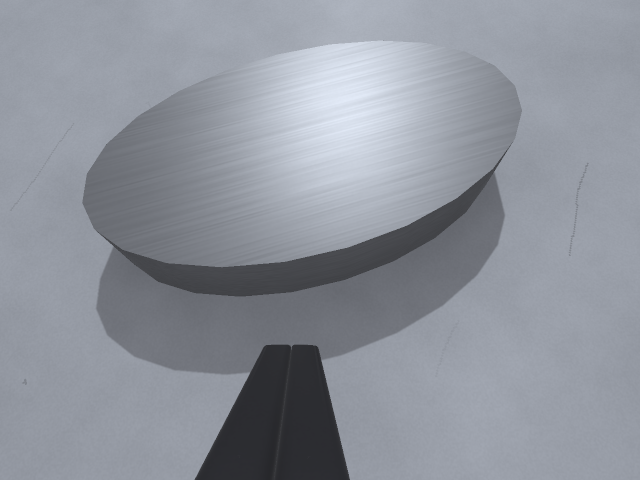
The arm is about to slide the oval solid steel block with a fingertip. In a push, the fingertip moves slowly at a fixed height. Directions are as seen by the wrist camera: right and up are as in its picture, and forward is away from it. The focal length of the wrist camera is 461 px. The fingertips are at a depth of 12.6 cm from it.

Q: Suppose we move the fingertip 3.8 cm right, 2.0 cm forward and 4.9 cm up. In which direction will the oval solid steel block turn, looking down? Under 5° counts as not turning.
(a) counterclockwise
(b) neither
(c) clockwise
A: a

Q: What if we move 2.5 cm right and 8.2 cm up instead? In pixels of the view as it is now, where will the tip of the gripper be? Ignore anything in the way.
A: [383, 48]

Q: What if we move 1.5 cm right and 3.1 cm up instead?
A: [345, 237]

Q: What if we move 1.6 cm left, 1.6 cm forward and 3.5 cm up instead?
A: [243, 224]

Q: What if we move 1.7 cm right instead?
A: [355, 349]
